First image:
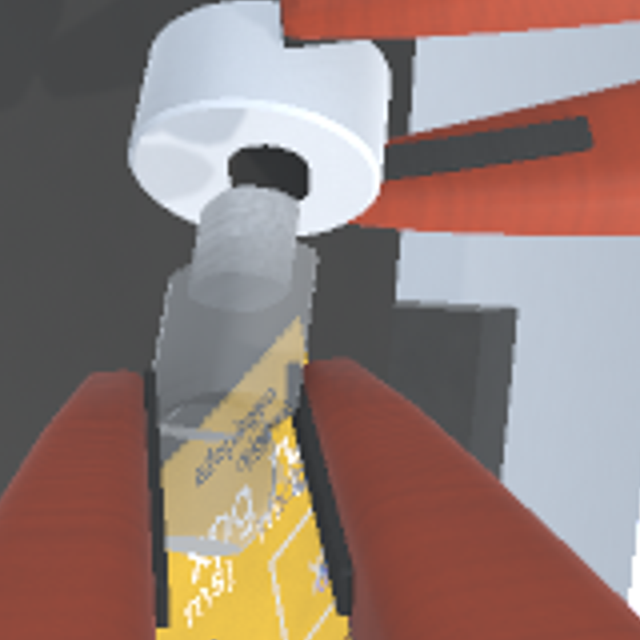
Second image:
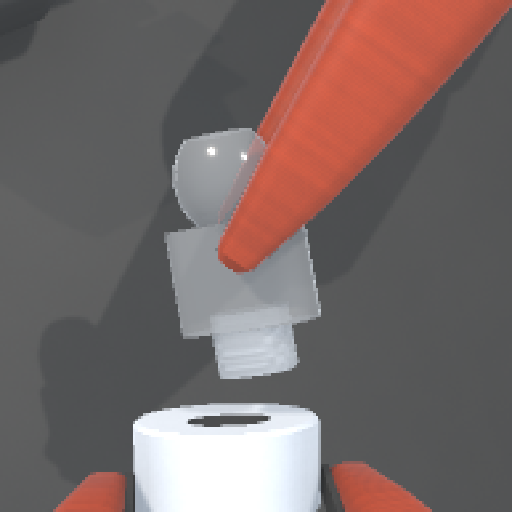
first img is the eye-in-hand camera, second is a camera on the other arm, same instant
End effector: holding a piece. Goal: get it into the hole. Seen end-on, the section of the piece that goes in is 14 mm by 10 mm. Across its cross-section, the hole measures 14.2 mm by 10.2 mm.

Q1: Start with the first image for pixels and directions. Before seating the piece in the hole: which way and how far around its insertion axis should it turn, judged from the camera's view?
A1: counterclockwise 29.8°
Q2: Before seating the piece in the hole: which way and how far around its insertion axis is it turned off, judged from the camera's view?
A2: clockwise 29.8°
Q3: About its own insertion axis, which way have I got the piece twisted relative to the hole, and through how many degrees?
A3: Clockwise, through 29.8 degrees.
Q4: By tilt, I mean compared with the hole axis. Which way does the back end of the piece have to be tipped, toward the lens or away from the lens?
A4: Toward the lens
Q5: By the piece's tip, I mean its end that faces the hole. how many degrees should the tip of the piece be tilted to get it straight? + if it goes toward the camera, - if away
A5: -8.1°
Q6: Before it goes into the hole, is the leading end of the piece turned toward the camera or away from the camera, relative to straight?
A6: toward
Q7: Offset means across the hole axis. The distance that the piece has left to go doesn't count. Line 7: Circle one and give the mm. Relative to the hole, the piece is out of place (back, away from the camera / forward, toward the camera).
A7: Forward, toward the camera, 5 mm
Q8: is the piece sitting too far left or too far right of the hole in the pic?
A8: too far left
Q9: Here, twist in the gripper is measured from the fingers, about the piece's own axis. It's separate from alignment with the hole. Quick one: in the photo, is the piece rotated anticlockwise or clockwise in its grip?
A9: It's rotated clockwise in its grip.
